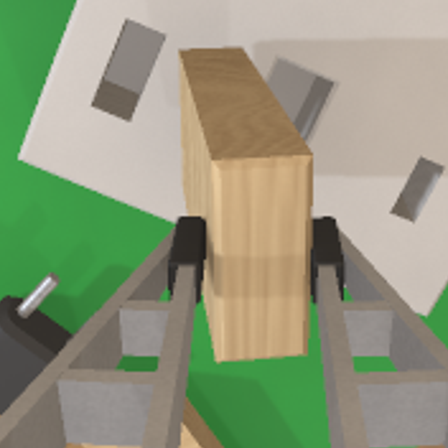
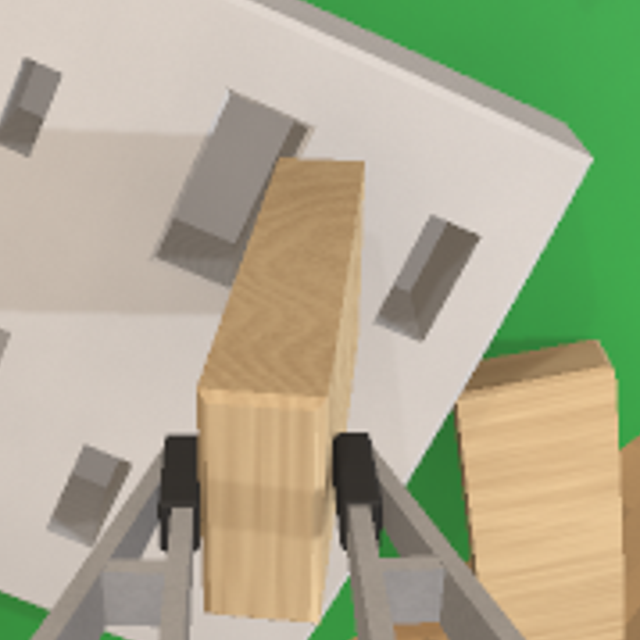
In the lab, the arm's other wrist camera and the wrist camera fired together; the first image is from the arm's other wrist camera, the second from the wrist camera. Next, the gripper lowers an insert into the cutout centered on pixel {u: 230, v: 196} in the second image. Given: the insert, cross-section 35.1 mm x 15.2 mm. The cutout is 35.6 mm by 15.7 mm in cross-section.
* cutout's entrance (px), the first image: (277, 133)
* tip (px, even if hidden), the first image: (211, 117)
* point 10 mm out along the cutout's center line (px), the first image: (280, 147)
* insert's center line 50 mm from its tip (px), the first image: (237, 193)
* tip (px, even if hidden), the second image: (320, 247)
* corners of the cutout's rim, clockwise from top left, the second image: (230, 95), (308, 129), (230, 291), (155, 259)
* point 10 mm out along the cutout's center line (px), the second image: (227, 214)
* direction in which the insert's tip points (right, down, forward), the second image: [0.13, -0.34, 0.93]
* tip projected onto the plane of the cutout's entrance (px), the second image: (319, 232)
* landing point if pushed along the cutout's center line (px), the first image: (211, 107)
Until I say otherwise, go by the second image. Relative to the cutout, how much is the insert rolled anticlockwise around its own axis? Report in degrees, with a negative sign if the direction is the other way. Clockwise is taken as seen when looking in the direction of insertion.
24
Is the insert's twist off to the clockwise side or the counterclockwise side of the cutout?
counterclockwise
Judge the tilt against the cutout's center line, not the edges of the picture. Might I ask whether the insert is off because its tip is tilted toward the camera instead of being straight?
Yes
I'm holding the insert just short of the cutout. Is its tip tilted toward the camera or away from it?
Toward the camera.
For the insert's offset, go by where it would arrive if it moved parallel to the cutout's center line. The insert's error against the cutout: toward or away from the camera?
Away
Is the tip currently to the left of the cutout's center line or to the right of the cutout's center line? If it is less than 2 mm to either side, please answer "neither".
right
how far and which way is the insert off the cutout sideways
16.8 mm right
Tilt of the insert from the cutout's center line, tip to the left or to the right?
right
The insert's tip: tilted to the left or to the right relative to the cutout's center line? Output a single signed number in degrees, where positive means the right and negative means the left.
7
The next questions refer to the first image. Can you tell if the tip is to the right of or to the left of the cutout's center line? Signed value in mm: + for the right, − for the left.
-16.4
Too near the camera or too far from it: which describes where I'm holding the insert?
Too near the camera.
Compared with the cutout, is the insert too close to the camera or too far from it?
Too close
